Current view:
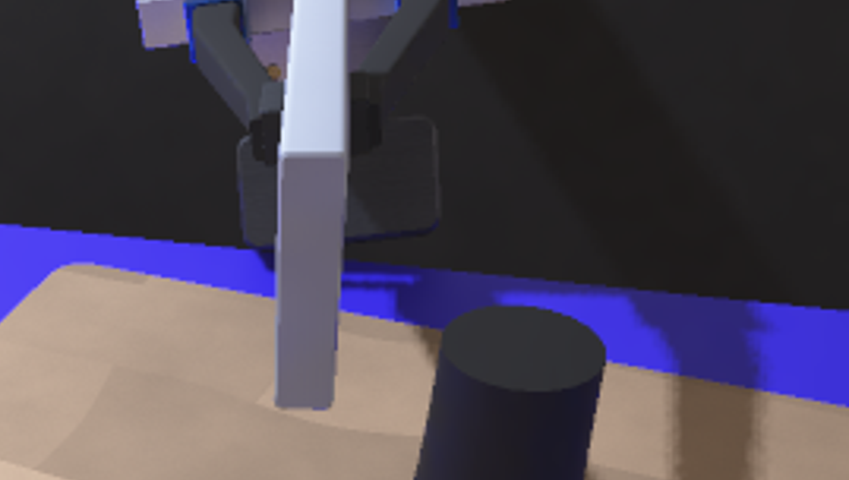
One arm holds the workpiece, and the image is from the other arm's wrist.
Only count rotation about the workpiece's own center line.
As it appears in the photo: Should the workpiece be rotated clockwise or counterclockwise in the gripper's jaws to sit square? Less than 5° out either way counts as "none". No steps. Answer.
Counterclockwise
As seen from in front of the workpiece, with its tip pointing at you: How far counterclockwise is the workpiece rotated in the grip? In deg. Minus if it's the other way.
-7.6
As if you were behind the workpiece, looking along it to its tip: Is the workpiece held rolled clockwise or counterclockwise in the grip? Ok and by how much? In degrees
Counterclockwise, 7.6°
